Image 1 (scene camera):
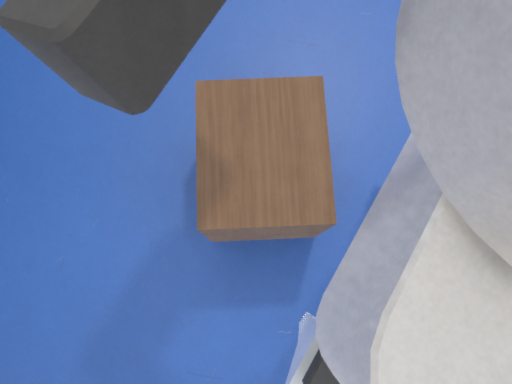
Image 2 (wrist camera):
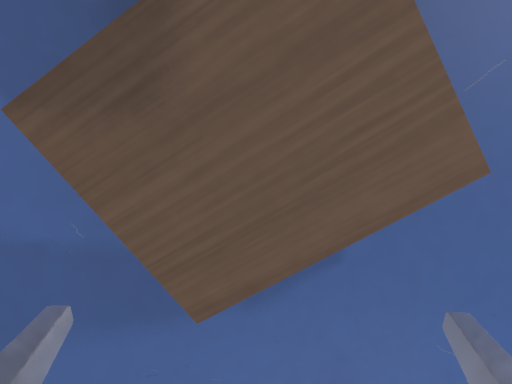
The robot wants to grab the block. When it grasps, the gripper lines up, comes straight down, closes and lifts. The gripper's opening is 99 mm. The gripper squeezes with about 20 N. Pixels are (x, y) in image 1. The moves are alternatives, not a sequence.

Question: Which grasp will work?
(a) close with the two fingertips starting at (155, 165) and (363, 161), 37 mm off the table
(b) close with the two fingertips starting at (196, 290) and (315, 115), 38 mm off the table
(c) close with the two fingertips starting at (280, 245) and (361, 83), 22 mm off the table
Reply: (a)

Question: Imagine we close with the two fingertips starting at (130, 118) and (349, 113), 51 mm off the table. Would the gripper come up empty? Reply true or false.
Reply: false

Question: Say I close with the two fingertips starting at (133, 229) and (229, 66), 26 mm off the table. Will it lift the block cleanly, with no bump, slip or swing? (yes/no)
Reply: no

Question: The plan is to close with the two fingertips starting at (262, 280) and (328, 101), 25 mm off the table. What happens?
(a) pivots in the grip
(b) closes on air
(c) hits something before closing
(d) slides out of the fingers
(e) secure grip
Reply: d

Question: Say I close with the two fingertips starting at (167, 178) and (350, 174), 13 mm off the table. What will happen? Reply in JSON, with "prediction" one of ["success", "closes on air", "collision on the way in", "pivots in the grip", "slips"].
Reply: {"prediction": "success"}

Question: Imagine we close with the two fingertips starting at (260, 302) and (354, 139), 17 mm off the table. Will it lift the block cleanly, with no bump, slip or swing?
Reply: No.
